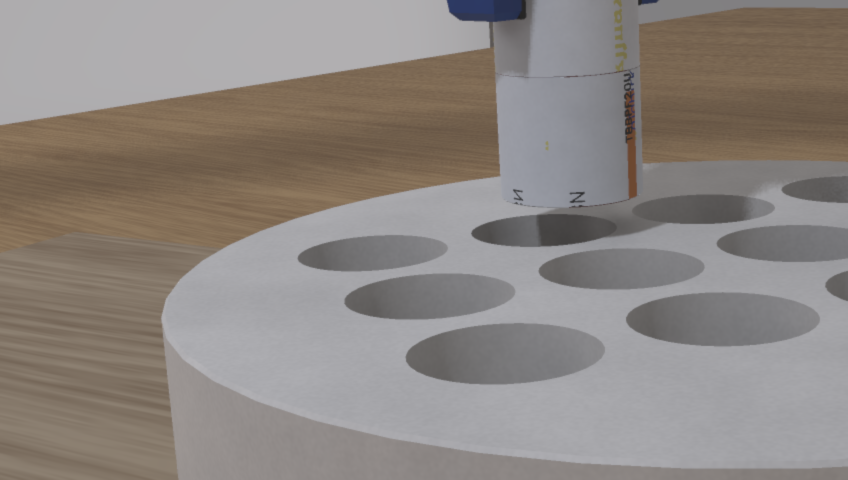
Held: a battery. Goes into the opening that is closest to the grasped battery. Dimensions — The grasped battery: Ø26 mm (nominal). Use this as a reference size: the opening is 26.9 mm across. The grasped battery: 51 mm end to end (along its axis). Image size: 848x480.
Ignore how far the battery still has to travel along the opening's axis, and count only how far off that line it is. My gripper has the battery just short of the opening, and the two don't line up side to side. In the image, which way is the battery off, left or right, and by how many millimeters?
Right, 5.4 mm
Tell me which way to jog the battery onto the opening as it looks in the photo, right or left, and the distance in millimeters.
Left, 5.4 millimeters
